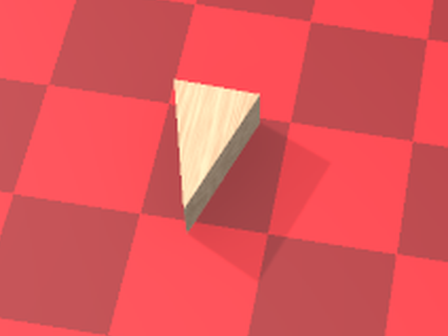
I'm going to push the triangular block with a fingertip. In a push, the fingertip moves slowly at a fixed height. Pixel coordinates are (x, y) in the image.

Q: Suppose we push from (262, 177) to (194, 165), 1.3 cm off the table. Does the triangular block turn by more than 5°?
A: Yes.
